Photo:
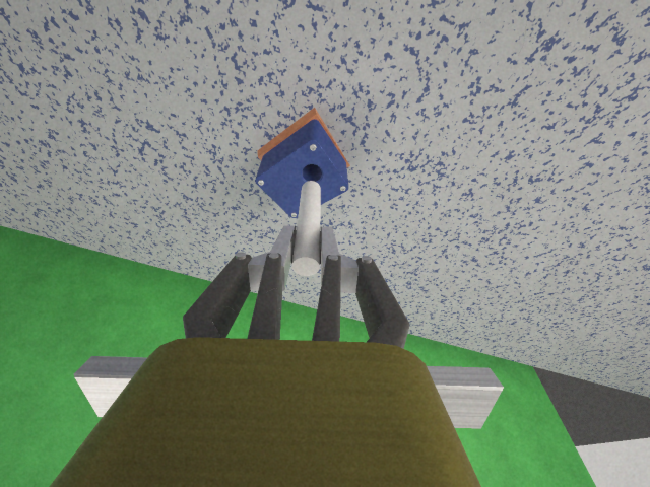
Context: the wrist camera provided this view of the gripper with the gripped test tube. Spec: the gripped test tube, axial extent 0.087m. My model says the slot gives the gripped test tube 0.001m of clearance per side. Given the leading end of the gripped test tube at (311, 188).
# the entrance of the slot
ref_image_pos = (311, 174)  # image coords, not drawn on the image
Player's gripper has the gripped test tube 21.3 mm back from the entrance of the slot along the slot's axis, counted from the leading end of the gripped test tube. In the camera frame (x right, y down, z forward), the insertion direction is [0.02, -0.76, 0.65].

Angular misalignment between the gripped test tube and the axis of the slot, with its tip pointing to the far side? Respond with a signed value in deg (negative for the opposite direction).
6
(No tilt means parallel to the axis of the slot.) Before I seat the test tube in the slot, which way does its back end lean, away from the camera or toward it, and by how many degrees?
Toward the camera, by 6 degrees.
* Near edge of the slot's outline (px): (312, 165)
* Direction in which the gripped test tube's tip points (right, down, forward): [0.02, -0.68, 0.73]
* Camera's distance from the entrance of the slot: 22.2 cm
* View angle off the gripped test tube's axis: 29°
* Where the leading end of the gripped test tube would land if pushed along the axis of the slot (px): (312, 174)
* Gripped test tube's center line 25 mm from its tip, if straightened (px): (309, 208)
